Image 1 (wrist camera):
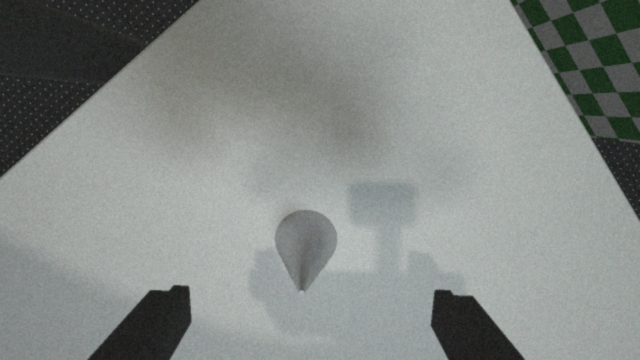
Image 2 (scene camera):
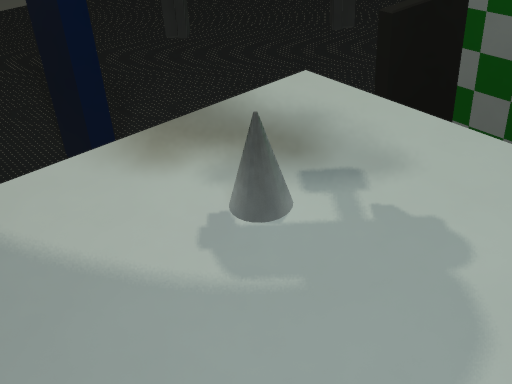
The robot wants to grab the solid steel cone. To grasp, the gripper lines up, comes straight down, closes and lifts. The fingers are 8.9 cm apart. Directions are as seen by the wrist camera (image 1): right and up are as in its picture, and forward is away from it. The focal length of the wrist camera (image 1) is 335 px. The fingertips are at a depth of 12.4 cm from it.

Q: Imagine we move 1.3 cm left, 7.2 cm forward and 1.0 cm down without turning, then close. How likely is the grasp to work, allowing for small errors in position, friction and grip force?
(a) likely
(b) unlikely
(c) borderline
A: a

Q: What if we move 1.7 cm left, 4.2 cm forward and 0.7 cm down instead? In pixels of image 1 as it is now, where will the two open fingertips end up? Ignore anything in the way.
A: (189, 287) and (369, 290)

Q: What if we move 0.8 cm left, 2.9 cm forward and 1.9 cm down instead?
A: (197, 322) and (393, 325)

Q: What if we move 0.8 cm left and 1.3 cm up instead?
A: (170, 267) and (411, 272)

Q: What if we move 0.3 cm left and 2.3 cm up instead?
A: (181, 240) and (422, 245)
